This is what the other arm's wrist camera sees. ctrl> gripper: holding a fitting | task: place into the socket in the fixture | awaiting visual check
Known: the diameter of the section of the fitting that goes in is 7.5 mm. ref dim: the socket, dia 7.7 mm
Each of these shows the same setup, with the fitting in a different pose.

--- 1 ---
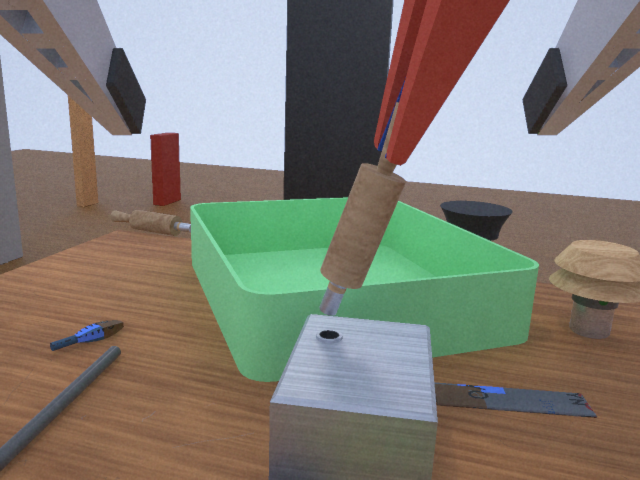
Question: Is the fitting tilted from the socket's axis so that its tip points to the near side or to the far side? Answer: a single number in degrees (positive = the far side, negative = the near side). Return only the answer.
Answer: 3.8

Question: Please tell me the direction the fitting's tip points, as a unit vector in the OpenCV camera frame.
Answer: [-0.34, 0.88, 0.33]

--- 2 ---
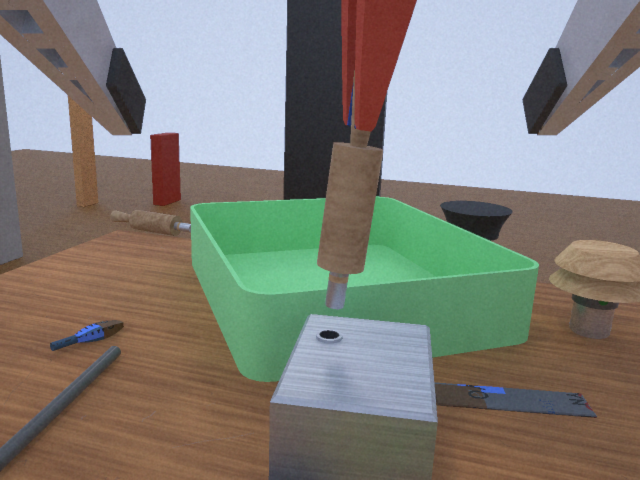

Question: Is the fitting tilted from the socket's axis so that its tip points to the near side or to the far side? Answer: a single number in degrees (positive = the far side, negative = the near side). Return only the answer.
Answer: -1.3

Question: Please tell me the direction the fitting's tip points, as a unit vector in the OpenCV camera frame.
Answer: [-0.13, 0.96, 0.25]
